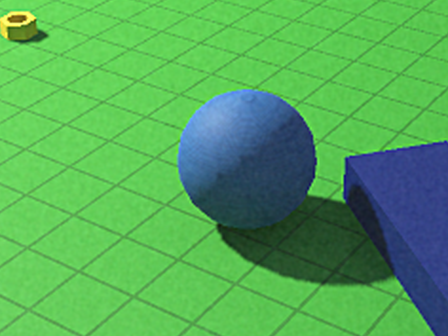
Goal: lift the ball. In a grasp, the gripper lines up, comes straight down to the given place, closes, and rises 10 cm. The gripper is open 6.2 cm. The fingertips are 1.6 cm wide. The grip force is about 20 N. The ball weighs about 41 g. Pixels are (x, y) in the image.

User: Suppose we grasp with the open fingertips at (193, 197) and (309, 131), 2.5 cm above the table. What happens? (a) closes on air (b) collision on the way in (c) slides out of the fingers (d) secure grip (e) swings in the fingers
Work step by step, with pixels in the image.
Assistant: Way in: clear.
The fingers overlap it by 2.6 cm from their tips.
Width at the pads: 5.0 cm
Once gripped, the pads press on it head-on.
Weight: about 41 g
Center of mass: (247, 159), 0.3 cm horizontally from the middle of where it's gripped
The pads can hold that.
Answer: d
